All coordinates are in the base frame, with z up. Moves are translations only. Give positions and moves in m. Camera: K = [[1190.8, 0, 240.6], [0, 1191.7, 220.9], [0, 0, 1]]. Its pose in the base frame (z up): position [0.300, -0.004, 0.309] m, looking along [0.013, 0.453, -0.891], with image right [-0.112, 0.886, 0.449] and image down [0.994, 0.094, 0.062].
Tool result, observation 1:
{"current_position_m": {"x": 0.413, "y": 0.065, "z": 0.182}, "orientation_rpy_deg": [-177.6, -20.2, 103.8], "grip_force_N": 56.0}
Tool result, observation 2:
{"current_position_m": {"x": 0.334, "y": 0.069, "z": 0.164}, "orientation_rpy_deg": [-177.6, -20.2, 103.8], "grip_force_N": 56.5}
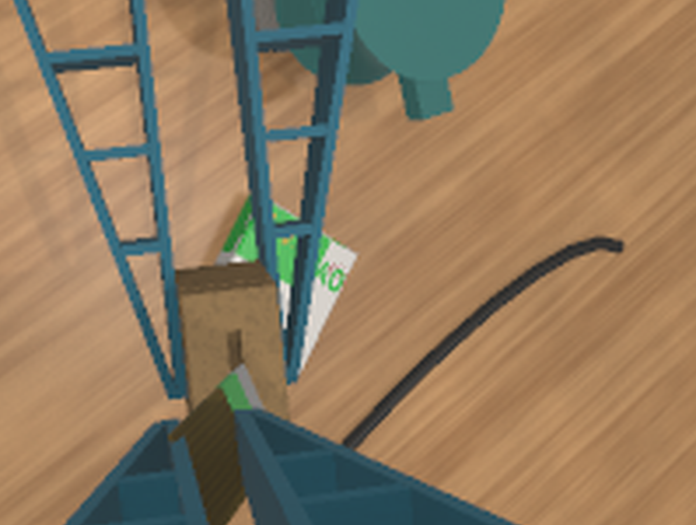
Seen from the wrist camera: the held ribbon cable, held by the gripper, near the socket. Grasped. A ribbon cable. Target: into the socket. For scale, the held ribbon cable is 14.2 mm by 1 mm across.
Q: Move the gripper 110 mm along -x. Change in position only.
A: {"x": -0.110, "y": 0.000, "z": 0.000}
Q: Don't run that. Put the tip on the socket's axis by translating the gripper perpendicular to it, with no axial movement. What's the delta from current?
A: {"x": 0.002, "y": 0.000, "z": 0.000}
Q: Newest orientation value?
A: [-177.6, -20.2, 103.8]
